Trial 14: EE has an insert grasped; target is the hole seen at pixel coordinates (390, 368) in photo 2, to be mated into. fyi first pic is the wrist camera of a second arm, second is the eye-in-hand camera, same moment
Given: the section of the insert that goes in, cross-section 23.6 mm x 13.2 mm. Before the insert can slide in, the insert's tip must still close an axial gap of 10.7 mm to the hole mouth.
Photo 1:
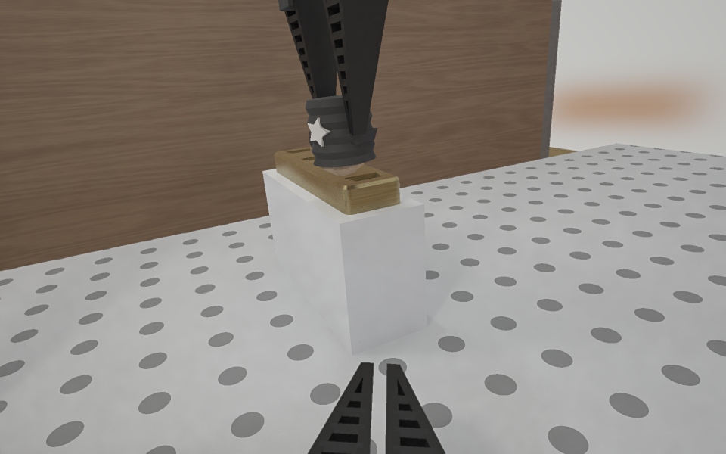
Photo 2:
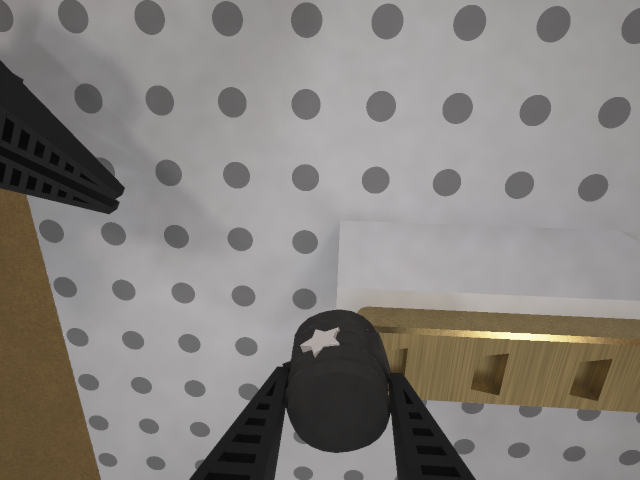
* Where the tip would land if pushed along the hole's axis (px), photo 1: [348, 191]

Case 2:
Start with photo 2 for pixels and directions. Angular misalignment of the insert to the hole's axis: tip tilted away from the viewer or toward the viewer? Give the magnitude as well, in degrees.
1.4° away

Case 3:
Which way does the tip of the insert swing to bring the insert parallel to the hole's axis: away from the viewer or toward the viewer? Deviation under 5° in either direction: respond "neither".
neither
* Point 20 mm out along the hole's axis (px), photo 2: [395, 401]

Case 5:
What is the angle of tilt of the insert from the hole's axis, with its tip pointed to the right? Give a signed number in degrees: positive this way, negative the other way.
-1.6
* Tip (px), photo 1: [346, 173]
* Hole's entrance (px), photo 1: [364, 176]
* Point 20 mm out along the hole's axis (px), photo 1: [362, 146]

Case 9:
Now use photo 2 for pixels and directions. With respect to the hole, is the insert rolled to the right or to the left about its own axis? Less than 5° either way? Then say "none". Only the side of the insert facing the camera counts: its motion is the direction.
Left

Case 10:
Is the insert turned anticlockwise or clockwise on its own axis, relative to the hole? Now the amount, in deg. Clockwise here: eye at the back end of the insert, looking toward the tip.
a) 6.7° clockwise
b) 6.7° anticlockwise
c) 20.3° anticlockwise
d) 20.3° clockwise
c
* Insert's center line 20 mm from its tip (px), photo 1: [342, 138]
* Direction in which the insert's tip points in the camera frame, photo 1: [0.11, 0.93, 0.34]
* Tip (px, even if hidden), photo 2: [337, 337]
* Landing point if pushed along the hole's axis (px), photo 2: [337, 323]
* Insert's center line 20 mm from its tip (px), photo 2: [337, 368]

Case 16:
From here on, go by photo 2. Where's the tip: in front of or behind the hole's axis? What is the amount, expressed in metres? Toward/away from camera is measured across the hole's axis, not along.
0.0260 m in front

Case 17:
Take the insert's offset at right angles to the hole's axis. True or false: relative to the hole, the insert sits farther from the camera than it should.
False
